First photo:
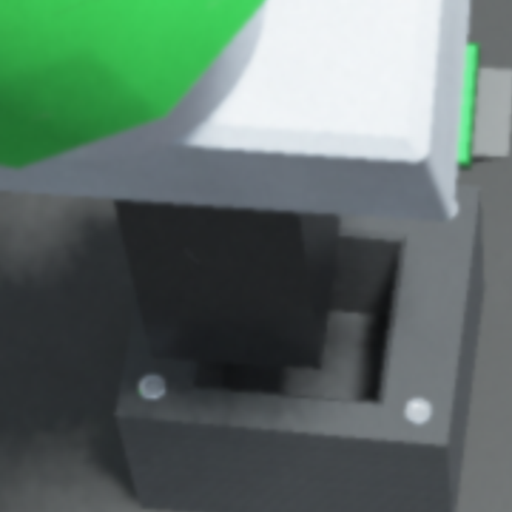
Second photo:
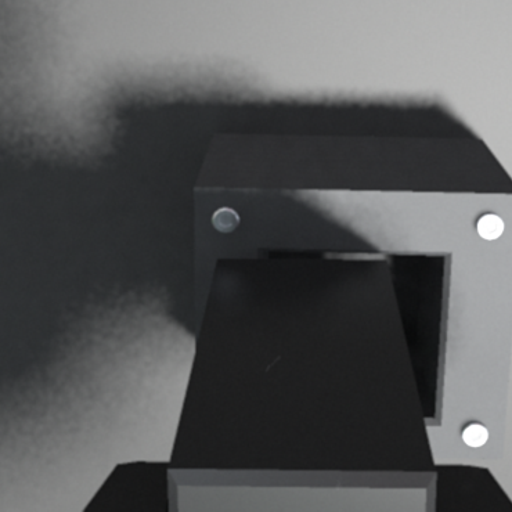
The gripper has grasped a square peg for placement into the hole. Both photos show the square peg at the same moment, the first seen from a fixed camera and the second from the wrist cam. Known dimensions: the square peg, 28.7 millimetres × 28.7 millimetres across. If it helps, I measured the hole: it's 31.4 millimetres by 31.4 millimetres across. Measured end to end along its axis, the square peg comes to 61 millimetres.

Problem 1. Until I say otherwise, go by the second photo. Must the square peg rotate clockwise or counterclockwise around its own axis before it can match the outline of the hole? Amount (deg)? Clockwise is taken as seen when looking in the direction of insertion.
1° clockwise
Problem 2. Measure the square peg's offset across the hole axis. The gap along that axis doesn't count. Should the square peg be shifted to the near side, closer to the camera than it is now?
No
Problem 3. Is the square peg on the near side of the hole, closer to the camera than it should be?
Yes
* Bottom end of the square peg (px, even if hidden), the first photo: x=247, y=292
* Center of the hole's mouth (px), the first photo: x=298, y=309
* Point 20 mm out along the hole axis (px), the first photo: x=289, y=251
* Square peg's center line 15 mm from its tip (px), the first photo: x=240, y=248
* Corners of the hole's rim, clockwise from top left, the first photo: x=220, y=222, x=401, y=238, x=378, y=399, x=192, y=383
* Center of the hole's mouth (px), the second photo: x=351, y=339
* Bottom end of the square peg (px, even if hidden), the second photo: x=301, y=333
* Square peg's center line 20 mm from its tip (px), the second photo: x=301, y=394
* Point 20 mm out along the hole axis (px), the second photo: x=358, y=399
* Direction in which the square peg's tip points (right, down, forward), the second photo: [0.02, -0.23, 0.97]
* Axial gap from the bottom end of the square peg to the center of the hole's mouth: 1.6 mm
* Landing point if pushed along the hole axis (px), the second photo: x=301, y=329
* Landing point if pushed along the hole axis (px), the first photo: x=248, y=296
